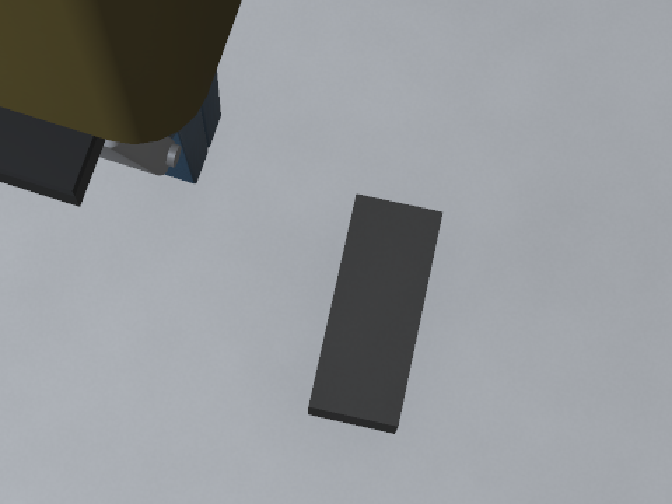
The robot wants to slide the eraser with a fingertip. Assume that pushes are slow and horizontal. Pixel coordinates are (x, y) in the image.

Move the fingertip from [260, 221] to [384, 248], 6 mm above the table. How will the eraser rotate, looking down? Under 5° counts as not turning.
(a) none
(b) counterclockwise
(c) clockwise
c
